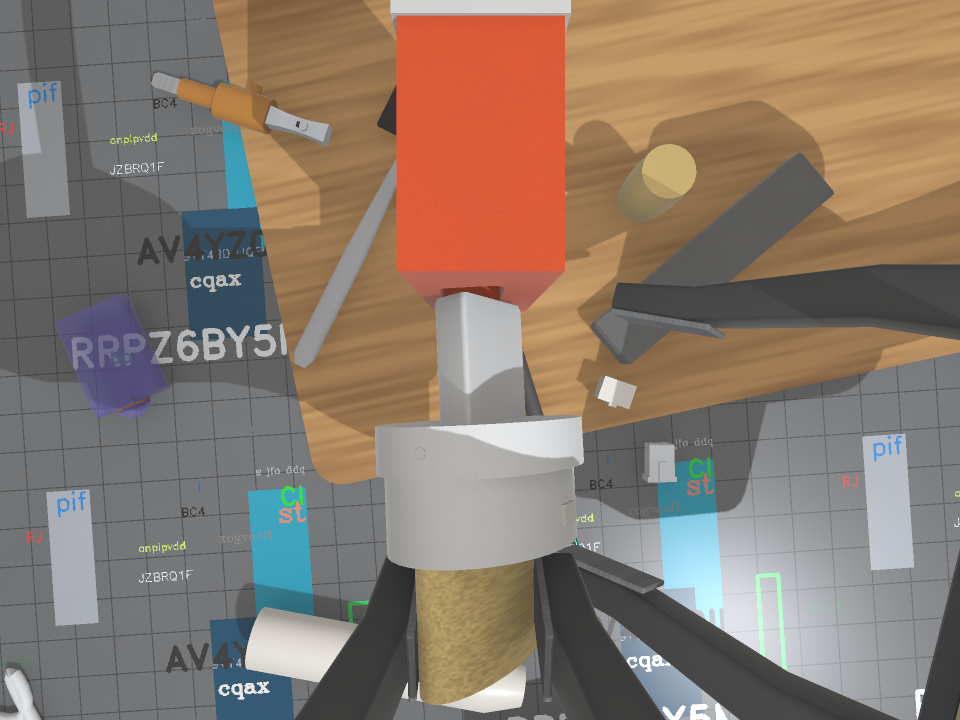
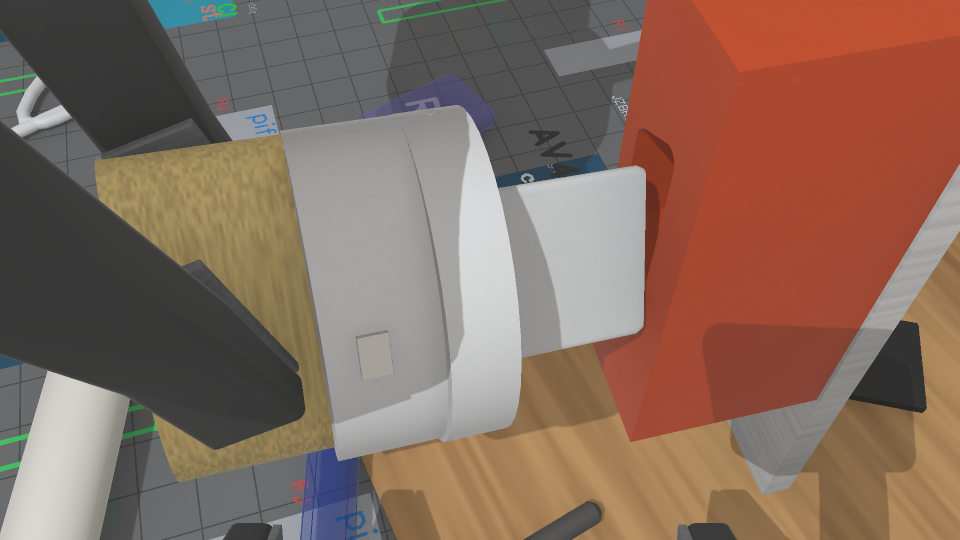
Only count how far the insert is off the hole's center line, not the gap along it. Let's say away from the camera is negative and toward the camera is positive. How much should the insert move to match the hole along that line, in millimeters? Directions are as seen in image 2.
+6 mm
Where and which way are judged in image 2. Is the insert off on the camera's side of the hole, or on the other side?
the other side
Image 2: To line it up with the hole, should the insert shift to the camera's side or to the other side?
the camera's side
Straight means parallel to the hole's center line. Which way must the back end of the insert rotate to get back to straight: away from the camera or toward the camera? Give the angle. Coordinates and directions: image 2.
Away from the camera, 5°
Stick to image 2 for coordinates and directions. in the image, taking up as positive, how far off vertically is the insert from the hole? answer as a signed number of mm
-6 mm
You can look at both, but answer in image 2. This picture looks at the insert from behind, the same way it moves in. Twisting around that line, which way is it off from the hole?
Counterclockwise.
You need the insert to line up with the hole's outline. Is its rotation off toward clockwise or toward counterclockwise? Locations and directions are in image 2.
It's off toward counterclockwise.
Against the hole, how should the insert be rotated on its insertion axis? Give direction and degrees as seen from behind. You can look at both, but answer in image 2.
Clockwise 26°
